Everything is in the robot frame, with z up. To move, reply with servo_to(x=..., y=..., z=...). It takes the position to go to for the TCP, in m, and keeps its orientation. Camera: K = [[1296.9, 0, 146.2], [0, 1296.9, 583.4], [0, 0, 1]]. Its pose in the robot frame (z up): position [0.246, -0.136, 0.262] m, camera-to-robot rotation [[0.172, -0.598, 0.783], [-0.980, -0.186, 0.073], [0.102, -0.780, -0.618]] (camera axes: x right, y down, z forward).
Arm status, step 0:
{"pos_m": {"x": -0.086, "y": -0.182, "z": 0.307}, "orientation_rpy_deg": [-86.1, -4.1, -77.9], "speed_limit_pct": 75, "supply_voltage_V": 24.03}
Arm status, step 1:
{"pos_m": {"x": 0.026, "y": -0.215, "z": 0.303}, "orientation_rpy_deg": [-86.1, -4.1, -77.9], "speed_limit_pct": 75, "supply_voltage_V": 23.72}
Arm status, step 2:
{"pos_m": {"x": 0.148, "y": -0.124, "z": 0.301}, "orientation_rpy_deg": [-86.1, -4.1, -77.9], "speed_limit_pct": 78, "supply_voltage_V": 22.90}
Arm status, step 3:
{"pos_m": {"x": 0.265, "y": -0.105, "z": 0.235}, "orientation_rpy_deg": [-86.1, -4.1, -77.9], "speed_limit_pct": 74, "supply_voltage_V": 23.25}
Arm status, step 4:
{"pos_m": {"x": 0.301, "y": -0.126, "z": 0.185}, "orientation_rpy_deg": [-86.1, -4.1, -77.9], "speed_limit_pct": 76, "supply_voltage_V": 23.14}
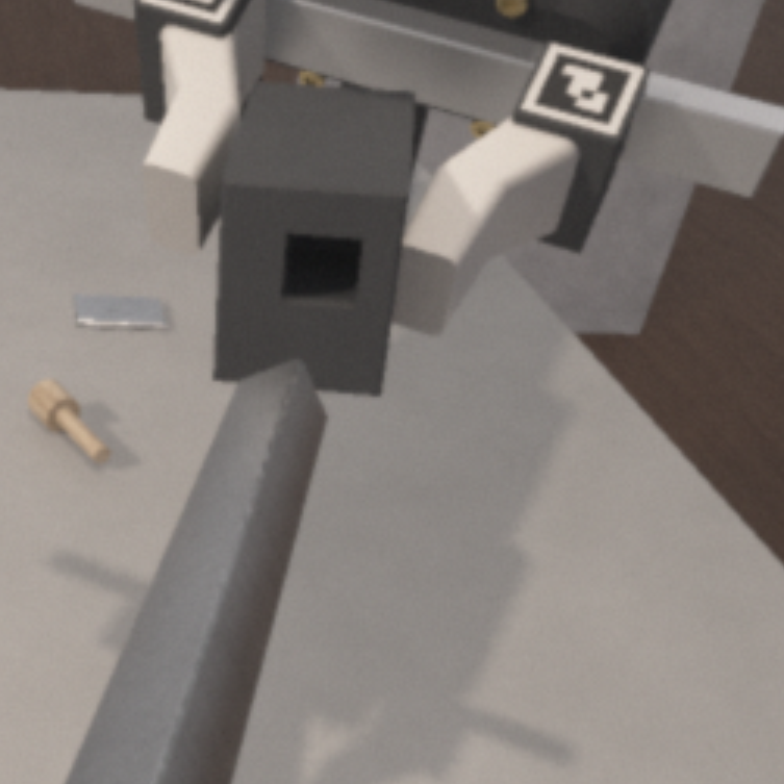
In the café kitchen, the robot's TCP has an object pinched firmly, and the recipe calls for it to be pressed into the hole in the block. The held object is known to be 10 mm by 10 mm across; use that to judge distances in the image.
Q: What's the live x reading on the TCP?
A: 0.301

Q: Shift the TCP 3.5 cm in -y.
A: servo_to(x=0.301, y=-0.161, z=0.185)

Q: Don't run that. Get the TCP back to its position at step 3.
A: servo_to(x=0.265, y=-0.105, z=0.235)

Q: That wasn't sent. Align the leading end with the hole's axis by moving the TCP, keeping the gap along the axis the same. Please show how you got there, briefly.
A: Now at {"x": 0.301, "y": -0.126, "z": 0.185}
Move by {"x": 0.000, "y": -0.002, "z": 0.008}
x: 0.301 + 0.000 = 0.301
y: -0.126 - 0.002 = -0.128
z: 0.185 + 0.008 = 0.193
Final answer: servo_to(x=0.301, y=-0.128, z=0.193)
